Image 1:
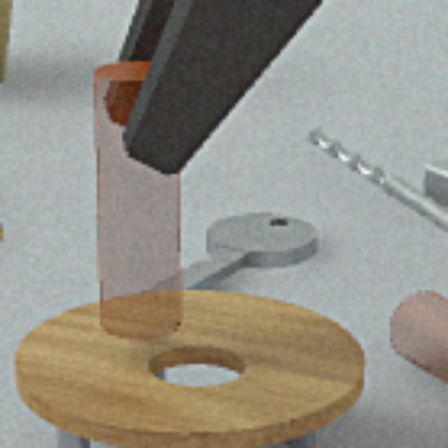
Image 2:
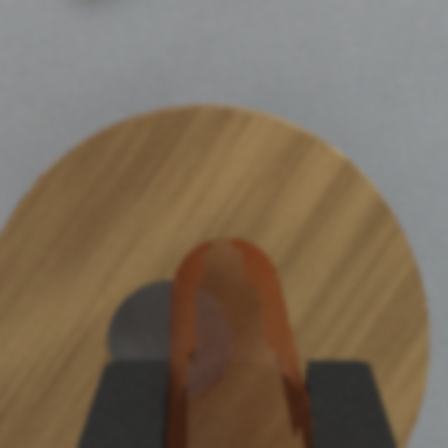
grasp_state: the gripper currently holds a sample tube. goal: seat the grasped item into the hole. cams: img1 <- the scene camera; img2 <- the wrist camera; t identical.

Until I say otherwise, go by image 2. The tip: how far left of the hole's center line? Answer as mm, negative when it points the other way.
-6

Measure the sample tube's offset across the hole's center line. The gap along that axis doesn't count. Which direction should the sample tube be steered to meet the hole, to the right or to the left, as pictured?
It should be steered to the left.

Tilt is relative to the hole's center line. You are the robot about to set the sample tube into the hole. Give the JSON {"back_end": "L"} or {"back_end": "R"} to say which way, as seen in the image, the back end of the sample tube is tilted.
{"back_end": "R"}

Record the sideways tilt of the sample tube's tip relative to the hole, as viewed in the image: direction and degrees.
Left, 2°

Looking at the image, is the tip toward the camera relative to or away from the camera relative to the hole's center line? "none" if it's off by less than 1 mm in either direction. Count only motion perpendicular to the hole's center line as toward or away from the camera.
toward

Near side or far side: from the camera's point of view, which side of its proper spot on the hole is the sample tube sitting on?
Near side
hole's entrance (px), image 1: (197, 365)
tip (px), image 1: (141, 326)
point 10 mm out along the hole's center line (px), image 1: (196, 304)
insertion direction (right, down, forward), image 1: [0.01, 0.93, 0.37]
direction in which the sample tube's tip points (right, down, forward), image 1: [0.02, 0.94, 0.33]
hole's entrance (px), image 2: (168, 345)
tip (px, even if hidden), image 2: (225, 290)
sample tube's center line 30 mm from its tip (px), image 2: (236, 391)
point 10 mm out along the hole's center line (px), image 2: (164, 377)
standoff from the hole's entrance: 4 mm
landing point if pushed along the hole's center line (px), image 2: (226, 279)
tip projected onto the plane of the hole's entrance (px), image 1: (141, 352)
